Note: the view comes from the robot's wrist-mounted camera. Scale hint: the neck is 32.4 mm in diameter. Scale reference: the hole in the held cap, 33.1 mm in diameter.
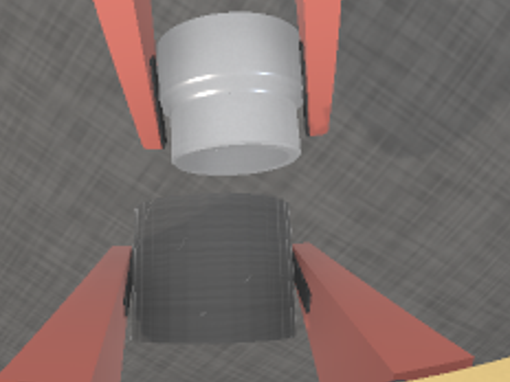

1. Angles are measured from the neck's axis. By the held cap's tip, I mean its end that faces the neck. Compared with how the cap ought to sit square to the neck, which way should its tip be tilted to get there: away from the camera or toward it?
Toward it

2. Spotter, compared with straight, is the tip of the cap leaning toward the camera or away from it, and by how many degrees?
Away from the camera, 2.3°

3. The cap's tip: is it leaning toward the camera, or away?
away

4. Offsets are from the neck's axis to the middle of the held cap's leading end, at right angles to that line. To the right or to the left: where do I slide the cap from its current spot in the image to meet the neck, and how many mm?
To the right, 6.5 mm

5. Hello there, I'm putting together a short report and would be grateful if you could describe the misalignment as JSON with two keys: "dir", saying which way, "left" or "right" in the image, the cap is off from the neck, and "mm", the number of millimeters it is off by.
{"dir": "left", "mm": 6.5}
